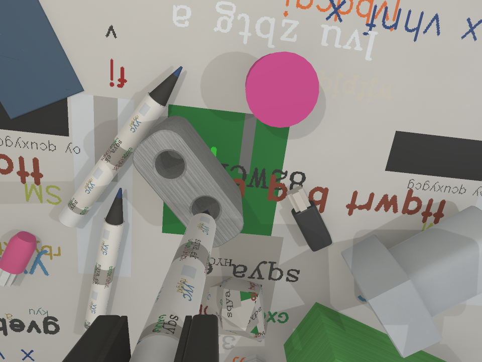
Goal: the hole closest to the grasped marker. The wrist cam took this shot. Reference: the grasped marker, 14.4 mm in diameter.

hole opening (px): [205, 210]
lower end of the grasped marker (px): [207, 210]
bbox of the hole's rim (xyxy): [191, 197, 219, 223]
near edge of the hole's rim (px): [207, 197]
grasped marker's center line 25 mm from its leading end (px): [202, 225]
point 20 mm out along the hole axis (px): [203, 226]
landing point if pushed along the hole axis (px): [207, 209]
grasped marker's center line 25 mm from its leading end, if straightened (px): [204, 231]
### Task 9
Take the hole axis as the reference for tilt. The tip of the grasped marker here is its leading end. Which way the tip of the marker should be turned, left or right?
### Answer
It should be turned to the left.
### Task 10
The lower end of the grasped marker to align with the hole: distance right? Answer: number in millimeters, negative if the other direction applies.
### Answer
-1.0
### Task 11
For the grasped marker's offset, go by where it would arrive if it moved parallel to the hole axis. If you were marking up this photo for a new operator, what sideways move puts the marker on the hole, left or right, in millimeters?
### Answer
Left, 1.0 mm
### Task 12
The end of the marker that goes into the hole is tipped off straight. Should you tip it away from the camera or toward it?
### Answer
toward
